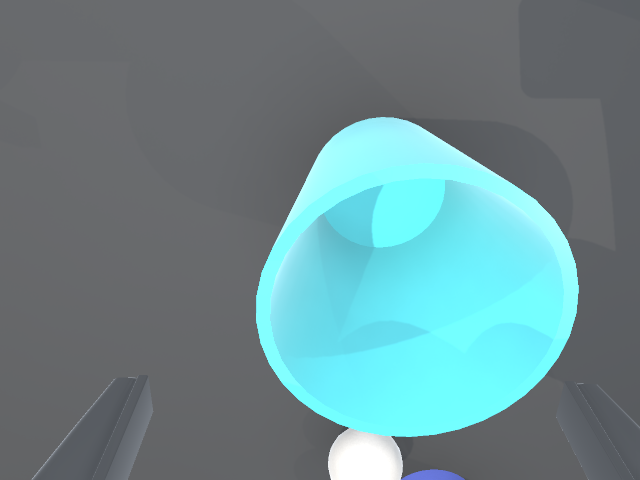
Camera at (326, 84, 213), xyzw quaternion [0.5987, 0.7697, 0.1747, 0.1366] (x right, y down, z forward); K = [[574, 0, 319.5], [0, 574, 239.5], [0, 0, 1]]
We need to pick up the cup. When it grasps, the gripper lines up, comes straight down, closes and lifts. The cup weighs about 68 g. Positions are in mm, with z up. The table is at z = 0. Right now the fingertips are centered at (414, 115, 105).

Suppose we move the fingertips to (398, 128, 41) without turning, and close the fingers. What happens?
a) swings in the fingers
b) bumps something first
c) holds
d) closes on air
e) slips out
c

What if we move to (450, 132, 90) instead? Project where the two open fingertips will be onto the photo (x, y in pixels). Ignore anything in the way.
(209, 461) and (543, 465)

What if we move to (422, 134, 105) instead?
(222, 430) and (615, 435)

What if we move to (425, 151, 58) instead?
(297, 340) and (594, 345)
